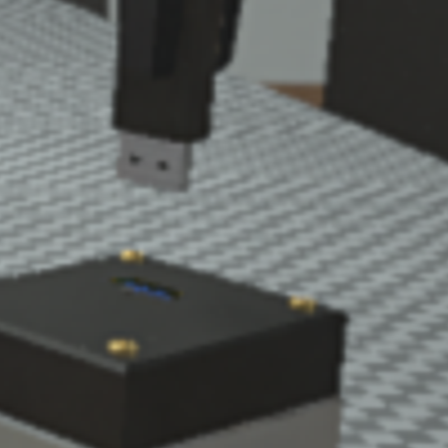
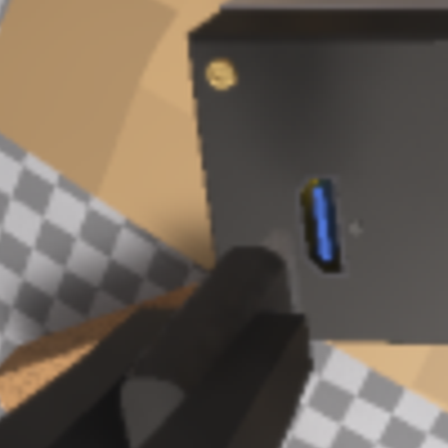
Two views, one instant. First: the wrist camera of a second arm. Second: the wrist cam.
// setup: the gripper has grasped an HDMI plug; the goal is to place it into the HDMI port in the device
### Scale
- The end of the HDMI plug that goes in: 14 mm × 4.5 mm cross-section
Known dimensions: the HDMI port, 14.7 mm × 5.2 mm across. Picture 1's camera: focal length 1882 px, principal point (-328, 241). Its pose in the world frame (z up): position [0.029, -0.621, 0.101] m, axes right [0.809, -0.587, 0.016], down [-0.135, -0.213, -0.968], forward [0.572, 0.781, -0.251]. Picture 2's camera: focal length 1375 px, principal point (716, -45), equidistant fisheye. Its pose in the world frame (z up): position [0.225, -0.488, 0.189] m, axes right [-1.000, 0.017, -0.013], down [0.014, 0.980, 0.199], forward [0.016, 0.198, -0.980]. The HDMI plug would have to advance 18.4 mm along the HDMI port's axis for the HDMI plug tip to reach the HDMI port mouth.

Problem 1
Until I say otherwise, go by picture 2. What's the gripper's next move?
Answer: It's lined up and straight, so slide it straight in.
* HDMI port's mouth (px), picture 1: (147, 286)
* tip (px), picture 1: (155, 185)
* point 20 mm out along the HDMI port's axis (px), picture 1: (156, 176)
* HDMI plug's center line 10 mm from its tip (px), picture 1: (160, 128)
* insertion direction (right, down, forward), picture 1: [-0.02, 0.97, 0.25]
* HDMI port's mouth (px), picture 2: (320, 226)
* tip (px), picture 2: (282, 278)
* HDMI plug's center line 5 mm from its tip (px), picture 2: (271, 294)
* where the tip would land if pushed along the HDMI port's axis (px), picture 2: (320, 226)
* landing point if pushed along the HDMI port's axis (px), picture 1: (147, 286)
